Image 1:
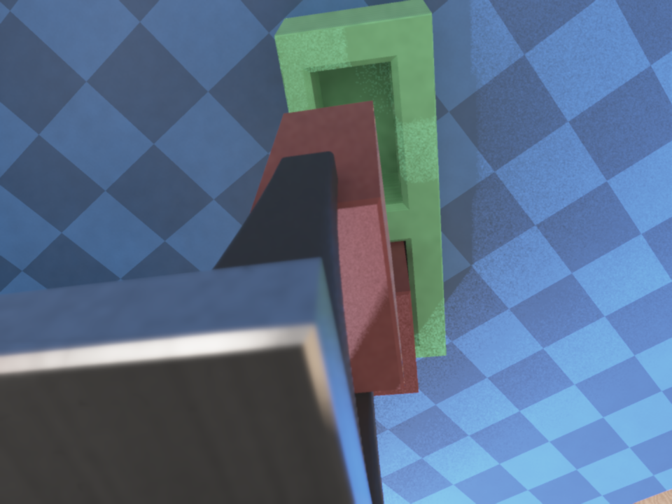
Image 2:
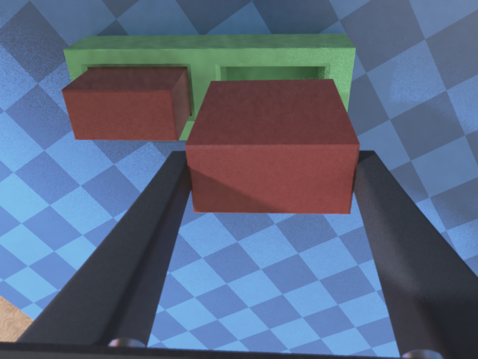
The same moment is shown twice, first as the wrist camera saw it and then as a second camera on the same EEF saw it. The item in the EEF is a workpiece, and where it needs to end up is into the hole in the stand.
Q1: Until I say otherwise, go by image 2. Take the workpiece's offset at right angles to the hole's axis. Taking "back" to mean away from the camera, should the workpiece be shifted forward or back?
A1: back

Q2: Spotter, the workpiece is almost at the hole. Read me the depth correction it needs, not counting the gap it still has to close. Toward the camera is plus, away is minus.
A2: -5.2 mm
